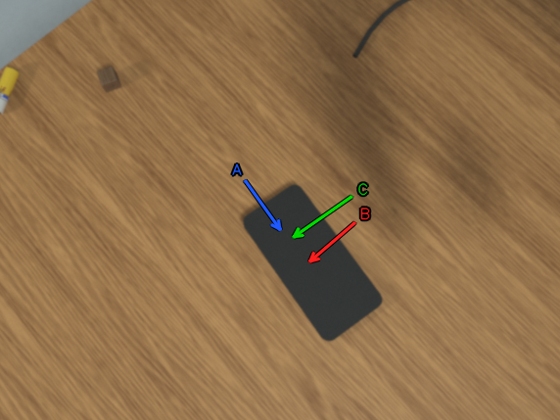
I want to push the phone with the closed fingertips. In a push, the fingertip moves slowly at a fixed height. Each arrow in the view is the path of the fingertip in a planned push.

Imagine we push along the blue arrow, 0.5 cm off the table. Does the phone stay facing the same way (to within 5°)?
Yes.
